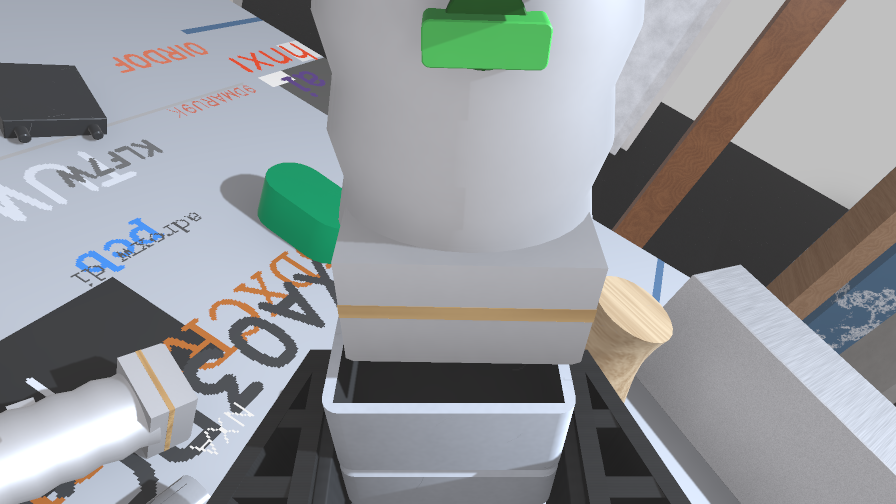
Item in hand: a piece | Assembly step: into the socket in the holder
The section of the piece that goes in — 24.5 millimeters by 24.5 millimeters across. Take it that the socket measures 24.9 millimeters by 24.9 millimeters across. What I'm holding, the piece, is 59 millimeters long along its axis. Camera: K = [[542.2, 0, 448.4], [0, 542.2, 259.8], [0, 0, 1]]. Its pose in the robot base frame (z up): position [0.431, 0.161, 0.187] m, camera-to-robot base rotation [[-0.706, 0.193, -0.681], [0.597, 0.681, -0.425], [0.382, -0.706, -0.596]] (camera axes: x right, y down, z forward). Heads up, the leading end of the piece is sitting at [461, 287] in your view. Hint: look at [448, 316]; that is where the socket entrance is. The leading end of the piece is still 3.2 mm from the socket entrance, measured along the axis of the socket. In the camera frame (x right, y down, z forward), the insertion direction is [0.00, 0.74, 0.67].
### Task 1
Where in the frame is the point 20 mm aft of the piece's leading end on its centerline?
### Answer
[469, 140]
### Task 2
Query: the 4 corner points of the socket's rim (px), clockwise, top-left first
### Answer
[360, 250], [537, 250], [565, 403], [332, 403]
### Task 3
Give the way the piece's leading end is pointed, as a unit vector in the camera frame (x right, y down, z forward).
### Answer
[-0.03, 0.76, 0.65]
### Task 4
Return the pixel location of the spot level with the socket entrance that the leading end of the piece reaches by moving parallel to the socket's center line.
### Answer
[460, 305]
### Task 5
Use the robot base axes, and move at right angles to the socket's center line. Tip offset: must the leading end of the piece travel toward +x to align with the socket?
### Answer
Yes
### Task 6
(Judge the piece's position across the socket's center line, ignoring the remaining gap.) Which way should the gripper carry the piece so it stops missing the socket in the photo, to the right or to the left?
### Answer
It should carry it to the left.
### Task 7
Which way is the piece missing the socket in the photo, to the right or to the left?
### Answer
It's missing it to the right.
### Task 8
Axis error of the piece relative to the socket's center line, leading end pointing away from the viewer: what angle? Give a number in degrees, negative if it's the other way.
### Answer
-1
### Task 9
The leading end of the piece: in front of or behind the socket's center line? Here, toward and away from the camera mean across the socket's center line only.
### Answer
Behind
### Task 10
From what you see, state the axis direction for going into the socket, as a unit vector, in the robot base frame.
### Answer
[-0.32, 0.22, -0.92]
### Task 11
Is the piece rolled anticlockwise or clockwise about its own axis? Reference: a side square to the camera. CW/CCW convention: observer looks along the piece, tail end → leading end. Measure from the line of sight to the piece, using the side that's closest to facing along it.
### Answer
Anticlockwise
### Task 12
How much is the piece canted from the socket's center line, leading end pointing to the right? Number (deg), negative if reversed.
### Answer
-1
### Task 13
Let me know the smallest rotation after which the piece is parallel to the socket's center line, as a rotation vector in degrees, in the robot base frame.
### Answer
[0, 2, 0]
